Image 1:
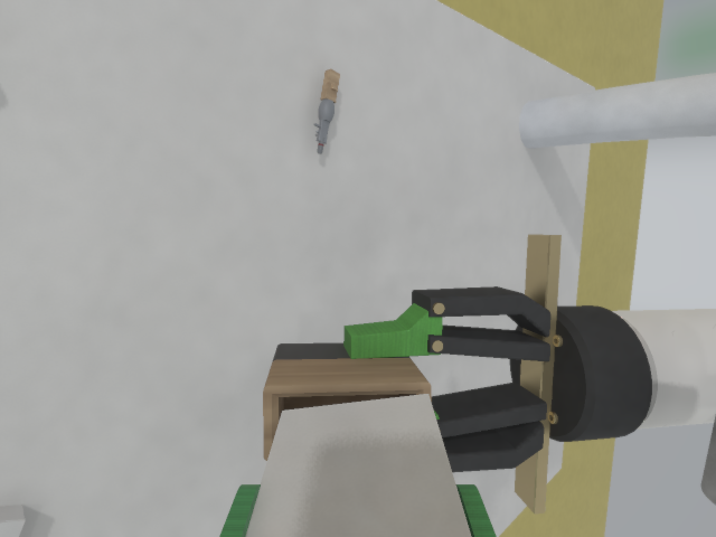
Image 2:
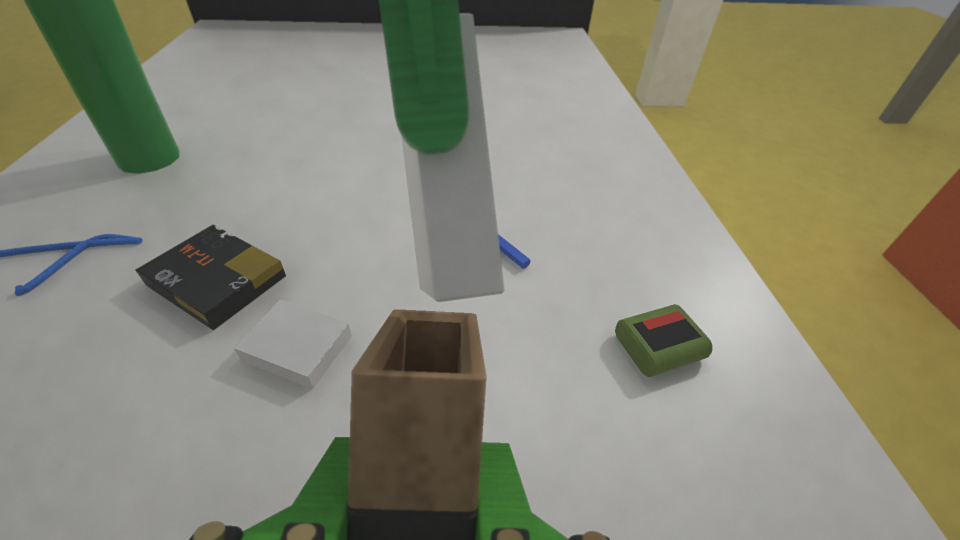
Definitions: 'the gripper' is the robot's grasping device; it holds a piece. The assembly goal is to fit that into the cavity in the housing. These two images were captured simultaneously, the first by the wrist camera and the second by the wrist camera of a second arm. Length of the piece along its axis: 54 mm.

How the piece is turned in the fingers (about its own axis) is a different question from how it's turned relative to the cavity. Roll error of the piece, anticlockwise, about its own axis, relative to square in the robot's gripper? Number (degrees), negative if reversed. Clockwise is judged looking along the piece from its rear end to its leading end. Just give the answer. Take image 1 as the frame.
7.5
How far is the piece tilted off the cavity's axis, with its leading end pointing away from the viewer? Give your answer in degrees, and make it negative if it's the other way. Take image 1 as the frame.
-8.6
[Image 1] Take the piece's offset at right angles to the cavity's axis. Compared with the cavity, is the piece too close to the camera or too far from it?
Too close
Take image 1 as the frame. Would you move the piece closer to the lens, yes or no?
No
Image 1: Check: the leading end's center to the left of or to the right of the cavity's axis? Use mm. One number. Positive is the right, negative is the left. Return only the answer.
2.9
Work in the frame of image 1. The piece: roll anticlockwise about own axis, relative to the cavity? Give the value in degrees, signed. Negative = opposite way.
9.1
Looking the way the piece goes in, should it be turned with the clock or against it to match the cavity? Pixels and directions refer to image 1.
With it
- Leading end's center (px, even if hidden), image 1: (358, 420)
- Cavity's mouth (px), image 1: (348, 421)
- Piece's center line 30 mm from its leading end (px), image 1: (358, 501)
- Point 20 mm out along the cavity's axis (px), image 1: (354, 453)
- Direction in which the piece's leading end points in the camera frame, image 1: [0.00, -0.26, 0.97]
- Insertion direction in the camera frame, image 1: [-0.11, -0.09, 0.99]
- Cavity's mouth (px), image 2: (429, 335)
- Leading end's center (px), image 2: (454, 291)
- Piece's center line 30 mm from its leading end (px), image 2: (439, 166)
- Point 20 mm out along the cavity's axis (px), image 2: (433, 254)
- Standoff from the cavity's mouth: 11.6 mm
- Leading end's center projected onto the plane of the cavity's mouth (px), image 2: (451, 339)
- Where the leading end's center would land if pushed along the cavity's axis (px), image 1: (354, 404)
